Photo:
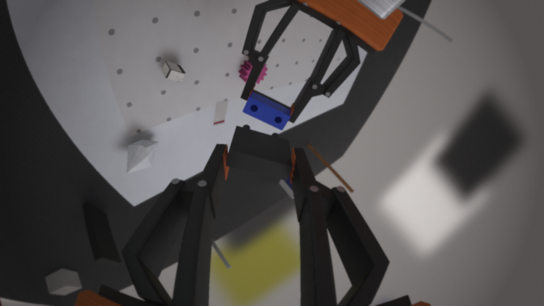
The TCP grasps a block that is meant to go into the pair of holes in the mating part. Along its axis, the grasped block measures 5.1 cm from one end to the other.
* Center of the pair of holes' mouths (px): x=266, y=114
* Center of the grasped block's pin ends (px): x=260, y=131
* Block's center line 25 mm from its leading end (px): x=260, y=146
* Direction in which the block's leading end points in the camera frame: [-0.03, -0.54, 0.84]
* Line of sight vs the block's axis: 27°
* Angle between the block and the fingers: 0°
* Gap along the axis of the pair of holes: 26.6 mm
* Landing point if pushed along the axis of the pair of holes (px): x=264, y=118
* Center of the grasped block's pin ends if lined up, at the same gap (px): x=262, y=127
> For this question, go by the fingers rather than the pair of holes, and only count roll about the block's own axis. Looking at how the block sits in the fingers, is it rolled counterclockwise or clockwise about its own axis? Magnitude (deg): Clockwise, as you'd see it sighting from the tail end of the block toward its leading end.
14° clockwise
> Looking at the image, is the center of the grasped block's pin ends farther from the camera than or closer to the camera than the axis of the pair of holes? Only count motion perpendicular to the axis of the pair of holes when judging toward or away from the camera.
Farther
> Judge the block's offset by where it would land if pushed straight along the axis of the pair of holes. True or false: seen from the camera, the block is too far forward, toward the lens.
False
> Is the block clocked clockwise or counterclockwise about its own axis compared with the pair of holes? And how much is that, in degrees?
8° counterclockwise
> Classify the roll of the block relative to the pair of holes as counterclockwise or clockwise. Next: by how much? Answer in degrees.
8° counterclockwise
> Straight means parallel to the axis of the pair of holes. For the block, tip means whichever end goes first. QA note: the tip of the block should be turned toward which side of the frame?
Right
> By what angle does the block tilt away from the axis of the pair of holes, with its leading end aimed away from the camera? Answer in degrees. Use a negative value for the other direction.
7
